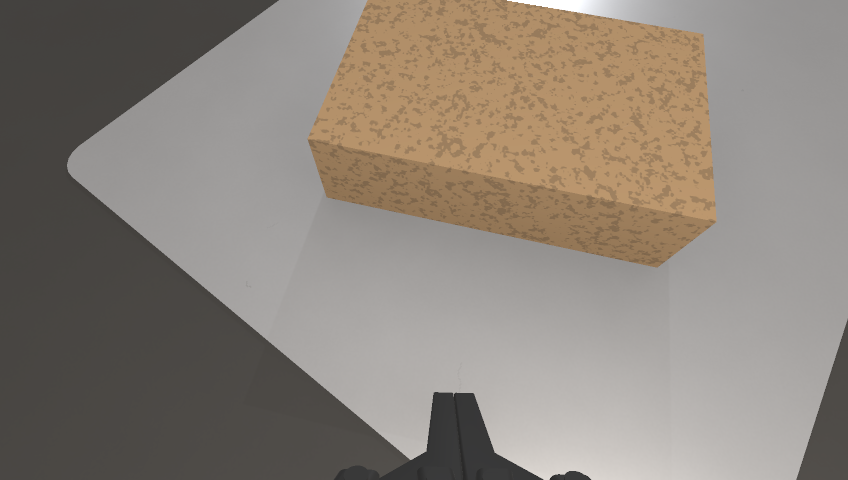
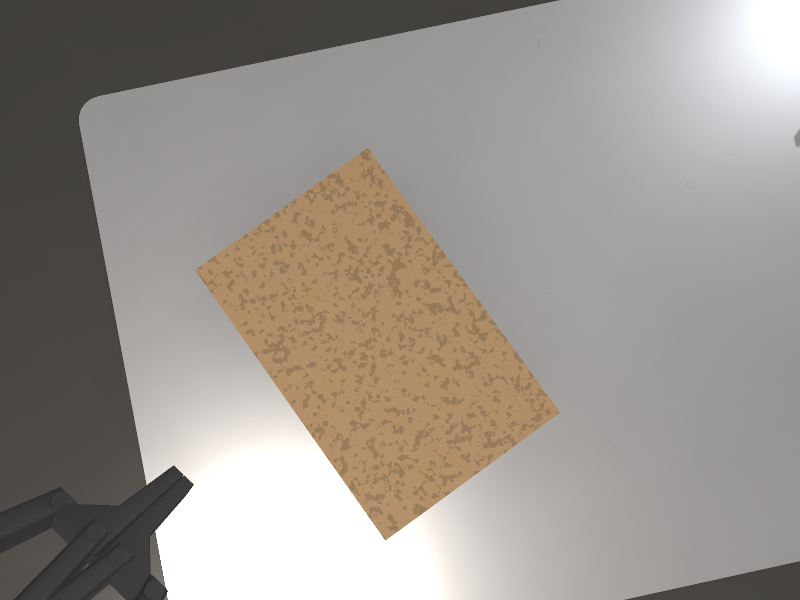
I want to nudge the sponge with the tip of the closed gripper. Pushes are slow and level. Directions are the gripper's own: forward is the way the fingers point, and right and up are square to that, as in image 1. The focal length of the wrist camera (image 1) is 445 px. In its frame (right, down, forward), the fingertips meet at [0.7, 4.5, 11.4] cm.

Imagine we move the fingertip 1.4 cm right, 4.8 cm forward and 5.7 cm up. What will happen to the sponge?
It slides along with almost no turn.

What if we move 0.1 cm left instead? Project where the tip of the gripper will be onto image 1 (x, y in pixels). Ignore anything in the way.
[447, 413]

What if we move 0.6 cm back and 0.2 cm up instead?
[456, 423]
